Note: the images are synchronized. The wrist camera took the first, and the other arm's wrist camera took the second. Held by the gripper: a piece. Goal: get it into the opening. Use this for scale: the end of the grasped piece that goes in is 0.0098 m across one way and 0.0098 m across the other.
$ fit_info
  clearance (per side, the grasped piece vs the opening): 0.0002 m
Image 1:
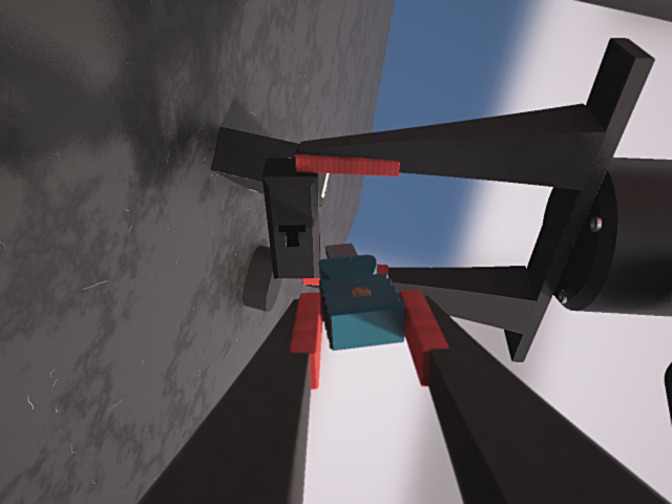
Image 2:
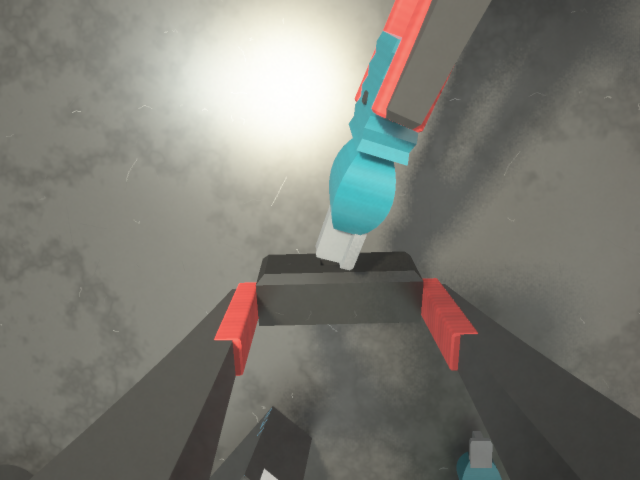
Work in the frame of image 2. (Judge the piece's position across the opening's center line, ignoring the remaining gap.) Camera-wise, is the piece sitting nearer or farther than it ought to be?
nearer
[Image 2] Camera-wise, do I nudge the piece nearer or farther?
farther
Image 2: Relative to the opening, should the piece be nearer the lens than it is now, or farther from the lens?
Farther
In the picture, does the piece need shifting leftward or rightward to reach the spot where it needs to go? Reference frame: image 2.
It needs shifting rightward.
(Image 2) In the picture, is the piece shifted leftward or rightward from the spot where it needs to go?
It's shifted leftward.
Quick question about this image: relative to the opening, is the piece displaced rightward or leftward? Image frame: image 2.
It's displaced leftward.
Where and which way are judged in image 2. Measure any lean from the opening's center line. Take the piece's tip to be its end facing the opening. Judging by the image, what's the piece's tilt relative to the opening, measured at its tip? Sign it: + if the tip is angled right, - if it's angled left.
-19°
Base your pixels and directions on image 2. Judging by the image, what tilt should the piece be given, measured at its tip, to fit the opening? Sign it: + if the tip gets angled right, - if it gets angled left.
19°
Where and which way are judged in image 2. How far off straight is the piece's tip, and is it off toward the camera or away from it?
7°, away from the camera
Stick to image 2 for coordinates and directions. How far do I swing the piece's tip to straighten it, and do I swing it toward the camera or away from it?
7°, toward the camera
